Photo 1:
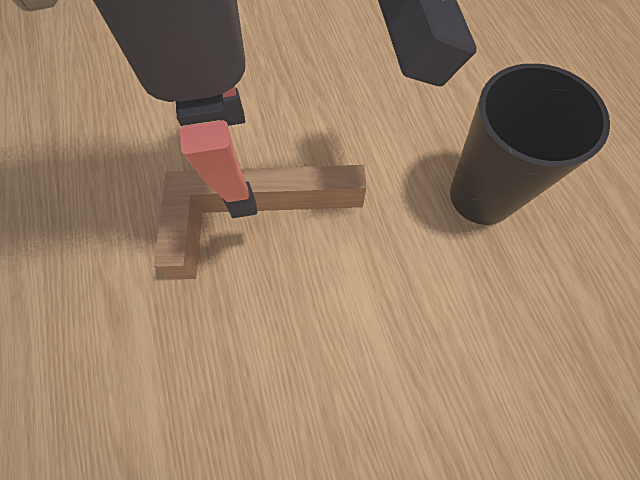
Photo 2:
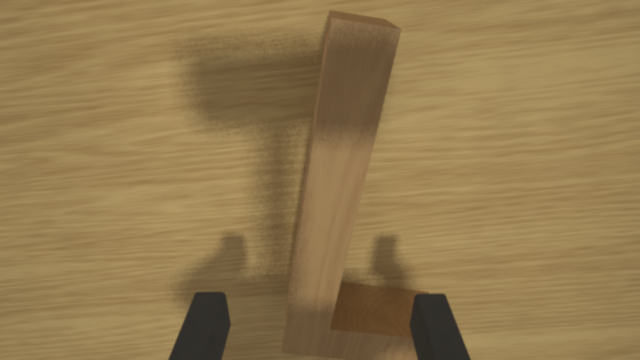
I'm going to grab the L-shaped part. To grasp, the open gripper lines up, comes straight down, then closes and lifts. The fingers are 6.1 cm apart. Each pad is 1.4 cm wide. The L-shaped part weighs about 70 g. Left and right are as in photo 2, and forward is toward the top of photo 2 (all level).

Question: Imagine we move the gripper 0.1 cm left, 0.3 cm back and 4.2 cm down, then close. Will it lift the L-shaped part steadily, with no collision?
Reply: Yes

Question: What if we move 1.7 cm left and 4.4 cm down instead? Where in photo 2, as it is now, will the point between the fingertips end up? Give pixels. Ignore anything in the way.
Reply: [283, 229]

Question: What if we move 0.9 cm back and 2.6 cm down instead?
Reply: [320, 274]
